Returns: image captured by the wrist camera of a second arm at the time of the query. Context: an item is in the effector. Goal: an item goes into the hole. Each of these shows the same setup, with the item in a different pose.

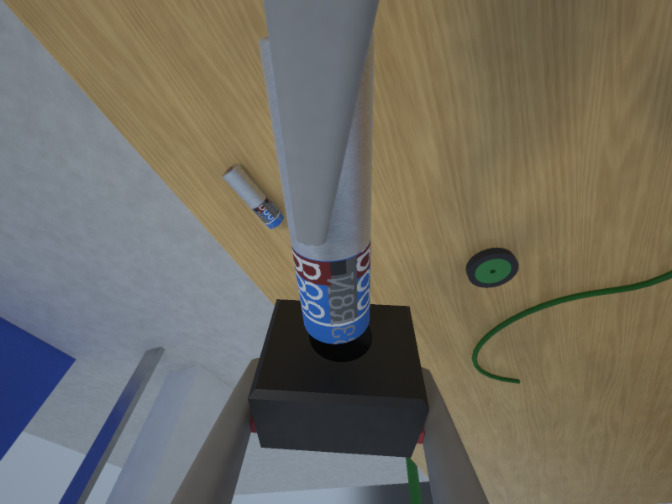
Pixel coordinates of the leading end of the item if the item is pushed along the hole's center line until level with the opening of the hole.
[335, 344]

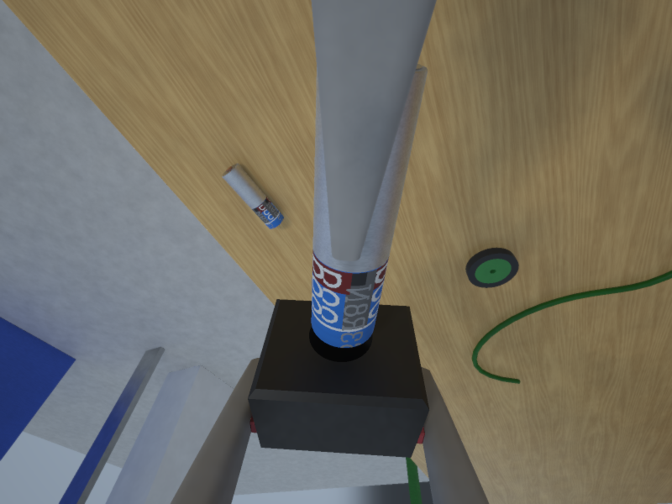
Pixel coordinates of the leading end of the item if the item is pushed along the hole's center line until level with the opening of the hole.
[341, 339]

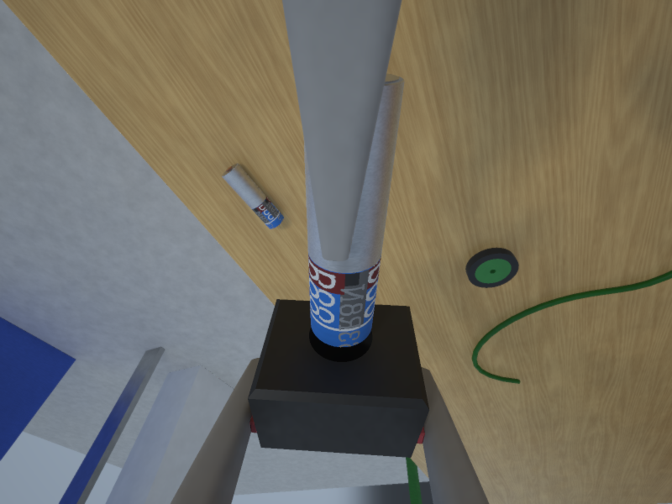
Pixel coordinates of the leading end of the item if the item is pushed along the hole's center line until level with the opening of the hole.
[340, 334]

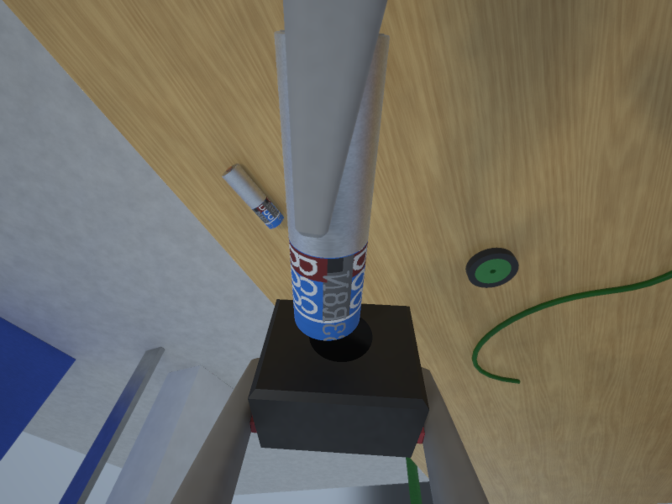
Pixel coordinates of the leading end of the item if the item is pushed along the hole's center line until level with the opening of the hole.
[327, 341]

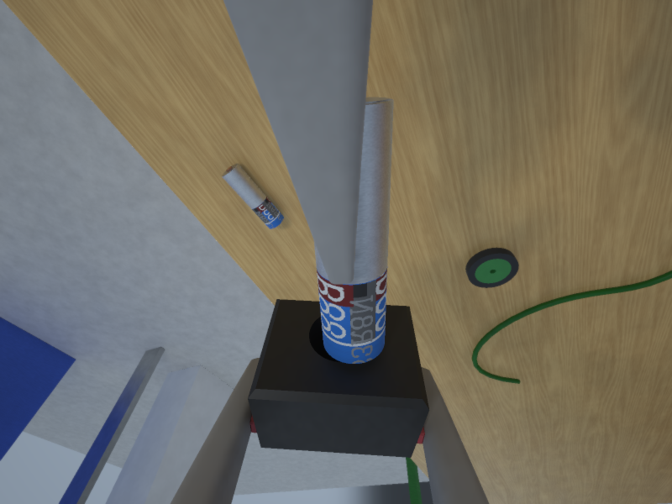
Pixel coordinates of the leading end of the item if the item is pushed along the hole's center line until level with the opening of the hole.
[353, 343]

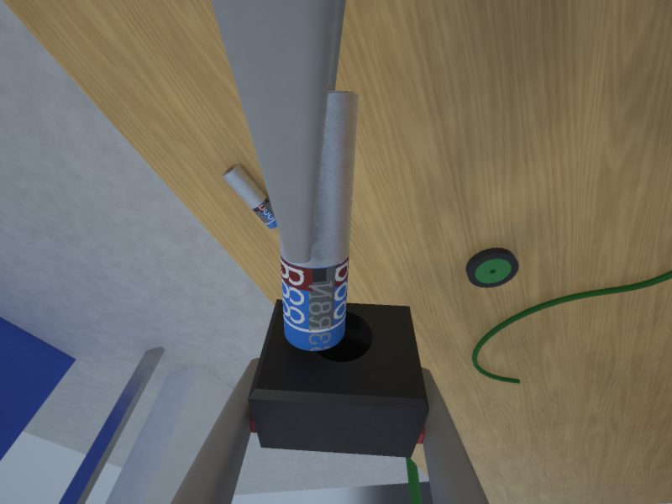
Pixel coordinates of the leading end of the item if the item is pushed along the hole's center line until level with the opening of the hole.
[314, 334]
